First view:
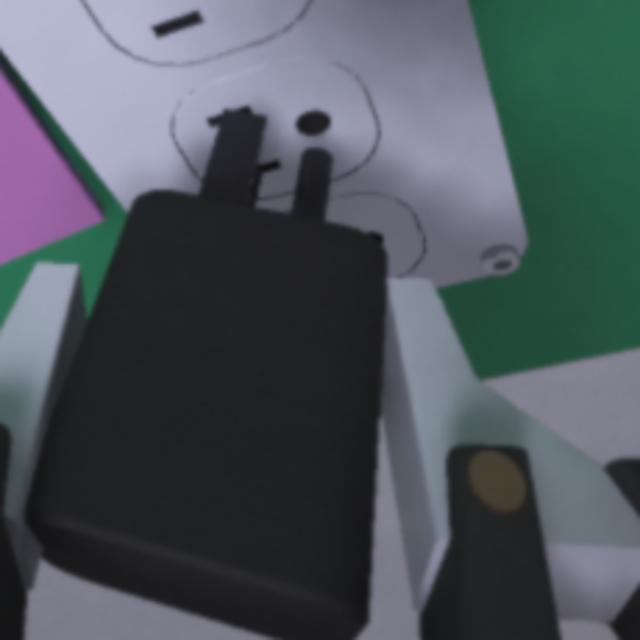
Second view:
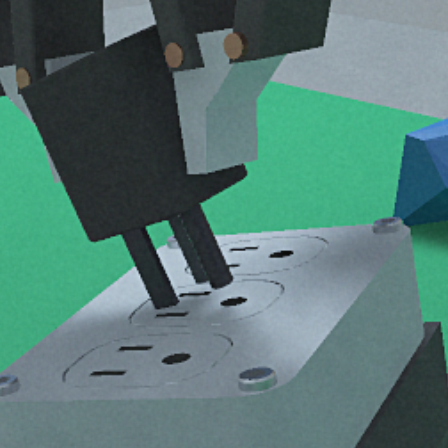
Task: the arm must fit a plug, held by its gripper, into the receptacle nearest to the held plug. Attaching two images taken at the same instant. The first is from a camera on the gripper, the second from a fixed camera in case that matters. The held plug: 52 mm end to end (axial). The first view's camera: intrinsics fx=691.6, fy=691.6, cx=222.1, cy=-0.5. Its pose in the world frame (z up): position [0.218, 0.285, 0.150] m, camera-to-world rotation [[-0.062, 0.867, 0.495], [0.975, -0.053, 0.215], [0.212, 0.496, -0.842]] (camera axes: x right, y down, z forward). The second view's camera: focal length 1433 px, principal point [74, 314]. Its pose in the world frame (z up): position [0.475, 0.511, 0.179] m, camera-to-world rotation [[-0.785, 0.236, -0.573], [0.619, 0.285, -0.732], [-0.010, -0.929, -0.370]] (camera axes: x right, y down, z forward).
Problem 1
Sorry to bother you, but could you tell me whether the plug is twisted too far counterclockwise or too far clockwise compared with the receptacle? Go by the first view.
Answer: Clockwise
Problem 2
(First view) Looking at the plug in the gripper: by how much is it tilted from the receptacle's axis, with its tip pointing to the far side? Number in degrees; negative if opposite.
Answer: -4
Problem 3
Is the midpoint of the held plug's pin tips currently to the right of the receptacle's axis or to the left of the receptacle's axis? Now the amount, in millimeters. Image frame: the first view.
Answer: 0 mm
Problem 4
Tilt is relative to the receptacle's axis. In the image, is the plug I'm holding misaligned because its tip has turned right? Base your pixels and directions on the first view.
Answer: Yes
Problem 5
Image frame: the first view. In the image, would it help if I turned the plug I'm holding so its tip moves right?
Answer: No
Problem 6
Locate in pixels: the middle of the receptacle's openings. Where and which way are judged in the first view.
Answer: [276, 134]
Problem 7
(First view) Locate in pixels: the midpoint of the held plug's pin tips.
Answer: [278, 147]
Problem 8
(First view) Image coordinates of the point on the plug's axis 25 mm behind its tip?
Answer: [244, 309]
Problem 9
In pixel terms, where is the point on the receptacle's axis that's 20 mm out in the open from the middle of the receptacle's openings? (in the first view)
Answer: [290, 248]
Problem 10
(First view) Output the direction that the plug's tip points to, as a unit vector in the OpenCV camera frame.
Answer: [0.23, -0.63, 0.74]
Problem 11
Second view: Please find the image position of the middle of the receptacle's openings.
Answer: [206, 303]
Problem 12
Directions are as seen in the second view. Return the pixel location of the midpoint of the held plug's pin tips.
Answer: [204, 290]
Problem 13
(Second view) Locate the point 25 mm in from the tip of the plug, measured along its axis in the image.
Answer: [153, 177]
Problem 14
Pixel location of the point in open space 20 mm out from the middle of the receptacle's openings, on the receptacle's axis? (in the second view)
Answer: [189, 208]
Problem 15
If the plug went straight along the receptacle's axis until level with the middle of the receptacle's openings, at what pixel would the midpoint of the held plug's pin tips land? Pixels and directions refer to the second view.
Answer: [206, 302]
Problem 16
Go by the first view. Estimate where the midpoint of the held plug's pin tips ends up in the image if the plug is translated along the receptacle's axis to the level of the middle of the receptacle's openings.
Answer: [276, 133]
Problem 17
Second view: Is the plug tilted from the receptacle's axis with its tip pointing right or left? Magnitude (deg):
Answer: 14 deg right
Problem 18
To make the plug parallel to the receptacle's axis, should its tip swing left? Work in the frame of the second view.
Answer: Yes
